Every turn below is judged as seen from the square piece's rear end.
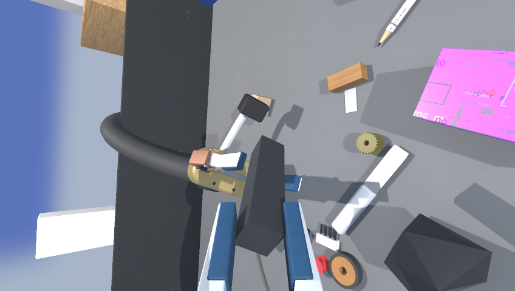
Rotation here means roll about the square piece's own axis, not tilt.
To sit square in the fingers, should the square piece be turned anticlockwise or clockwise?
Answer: anticlockwise
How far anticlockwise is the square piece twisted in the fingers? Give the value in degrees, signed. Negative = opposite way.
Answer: -26
